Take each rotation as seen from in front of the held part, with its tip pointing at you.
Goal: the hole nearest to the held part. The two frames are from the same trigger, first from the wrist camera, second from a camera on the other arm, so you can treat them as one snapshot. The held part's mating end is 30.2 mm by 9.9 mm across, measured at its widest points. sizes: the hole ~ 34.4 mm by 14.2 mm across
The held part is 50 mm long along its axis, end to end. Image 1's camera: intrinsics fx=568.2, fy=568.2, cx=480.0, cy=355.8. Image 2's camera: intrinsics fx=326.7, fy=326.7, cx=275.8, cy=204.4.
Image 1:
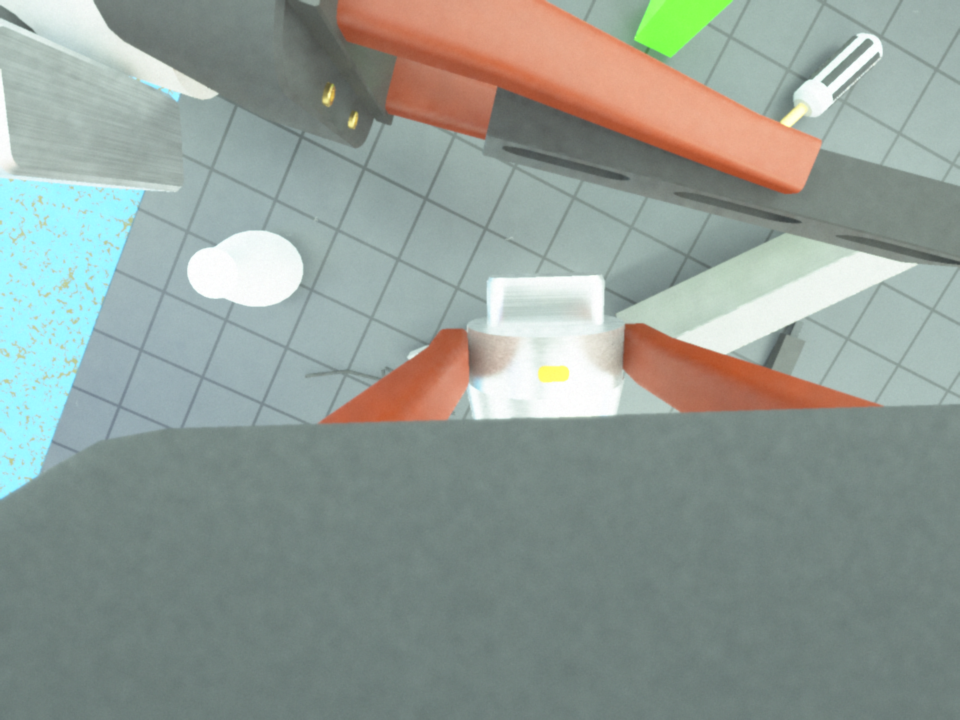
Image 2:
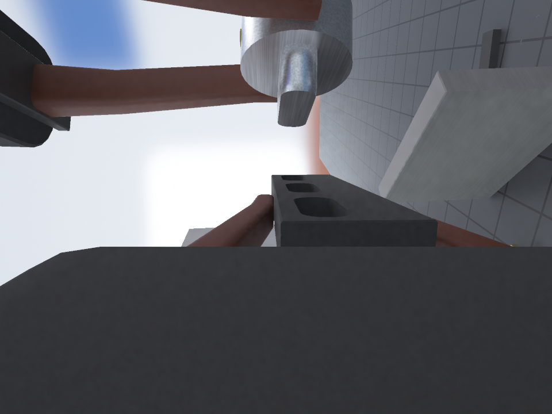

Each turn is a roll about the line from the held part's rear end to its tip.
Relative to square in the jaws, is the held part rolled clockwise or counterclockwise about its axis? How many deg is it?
0°
